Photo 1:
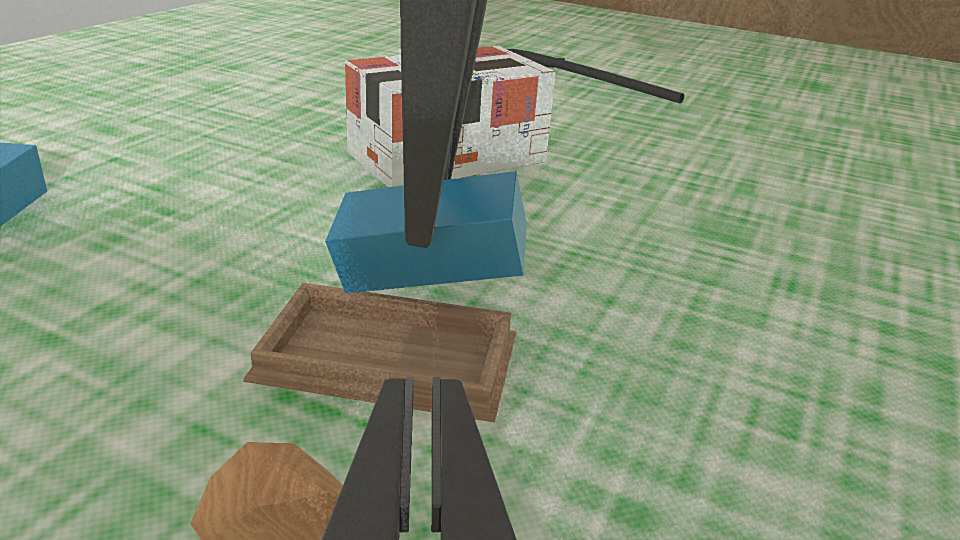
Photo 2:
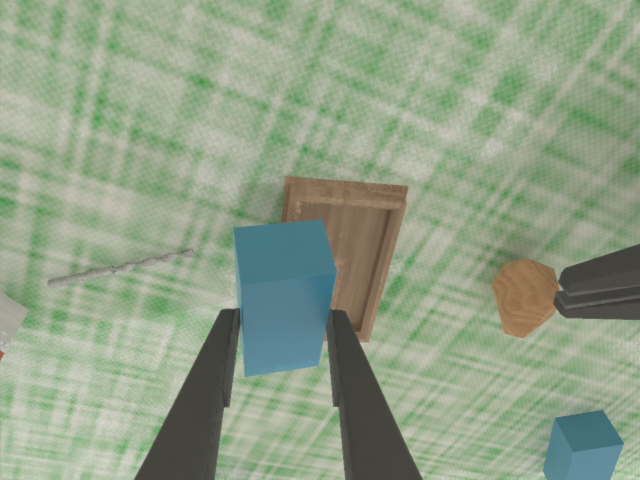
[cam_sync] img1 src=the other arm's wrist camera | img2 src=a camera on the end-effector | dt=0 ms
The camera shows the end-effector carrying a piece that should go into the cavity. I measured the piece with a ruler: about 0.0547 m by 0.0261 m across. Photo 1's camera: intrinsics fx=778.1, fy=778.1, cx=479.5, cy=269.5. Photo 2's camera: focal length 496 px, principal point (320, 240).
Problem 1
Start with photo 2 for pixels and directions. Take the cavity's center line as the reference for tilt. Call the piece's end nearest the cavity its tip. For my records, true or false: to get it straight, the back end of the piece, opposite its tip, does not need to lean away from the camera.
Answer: True

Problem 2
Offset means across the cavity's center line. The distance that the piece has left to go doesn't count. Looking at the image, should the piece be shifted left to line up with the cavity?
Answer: No

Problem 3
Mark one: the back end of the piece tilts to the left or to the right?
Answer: right

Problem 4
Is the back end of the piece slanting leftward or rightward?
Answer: It slants rightward.

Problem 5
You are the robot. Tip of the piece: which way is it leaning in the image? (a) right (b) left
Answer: b

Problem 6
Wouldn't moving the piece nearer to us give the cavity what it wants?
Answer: No

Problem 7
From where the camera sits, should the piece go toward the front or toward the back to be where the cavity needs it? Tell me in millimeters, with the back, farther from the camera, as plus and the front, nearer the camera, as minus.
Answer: +14 mm

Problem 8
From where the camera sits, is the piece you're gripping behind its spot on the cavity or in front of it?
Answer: In front

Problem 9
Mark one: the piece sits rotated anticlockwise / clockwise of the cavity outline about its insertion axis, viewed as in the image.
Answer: anticlockwise

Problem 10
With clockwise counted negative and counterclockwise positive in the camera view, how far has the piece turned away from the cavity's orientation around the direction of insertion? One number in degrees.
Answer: +4.5°
